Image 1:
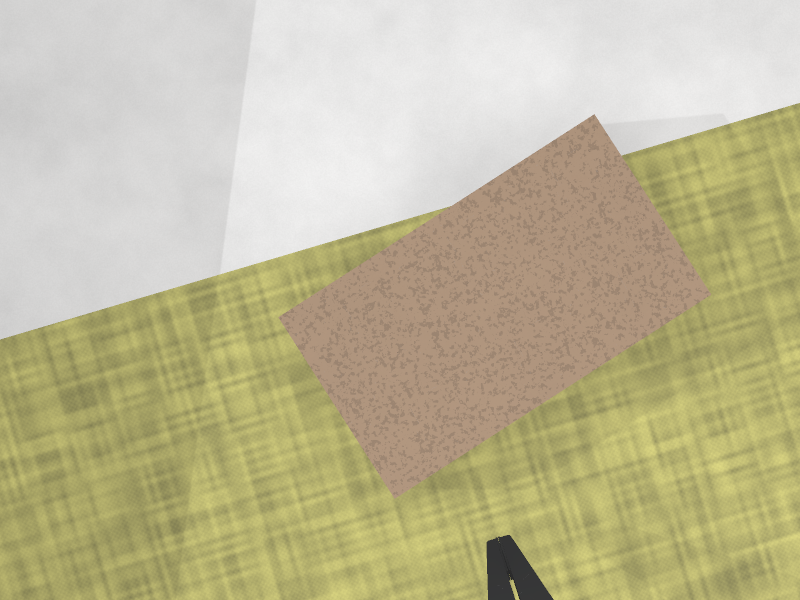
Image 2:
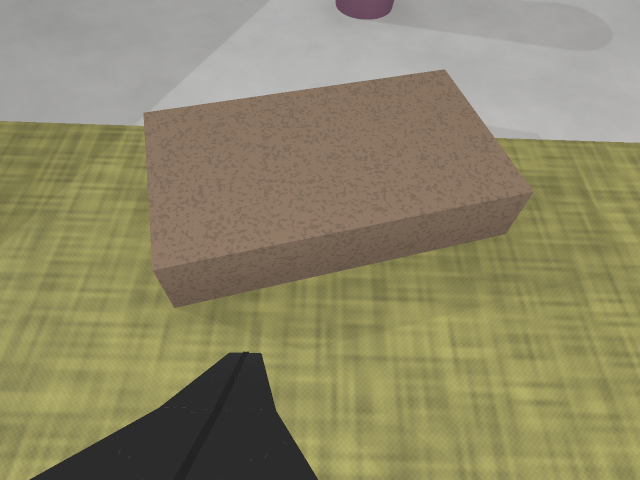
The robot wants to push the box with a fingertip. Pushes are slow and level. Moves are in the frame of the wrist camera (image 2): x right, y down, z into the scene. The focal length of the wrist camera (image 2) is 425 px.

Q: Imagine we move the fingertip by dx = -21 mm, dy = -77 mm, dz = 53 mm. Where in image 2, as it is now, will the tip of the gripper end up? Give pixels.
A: (223, 183)

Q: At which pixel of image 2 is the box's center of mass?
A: (326, 174)

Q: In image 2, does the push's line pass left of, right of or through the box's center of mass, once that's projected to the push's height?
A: Left of it

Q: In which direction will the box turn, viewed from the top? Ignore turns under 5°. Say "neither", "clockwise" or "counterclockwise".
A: clockwise

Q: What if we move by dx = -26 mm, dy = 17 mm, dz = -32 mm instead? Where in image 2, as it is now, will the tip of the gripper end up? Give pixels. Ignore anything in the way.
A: (145, 445)

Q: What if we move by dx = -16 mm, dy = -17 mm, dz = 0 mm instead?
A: (205, 320)

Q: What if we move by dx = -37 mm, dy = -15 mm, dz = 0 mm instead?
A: (150, 323)

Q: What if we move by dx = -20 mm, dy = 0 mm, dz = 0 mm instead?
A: (193, 362)

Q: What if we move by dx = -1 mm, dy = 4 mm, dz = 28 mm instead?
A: (253, 354)
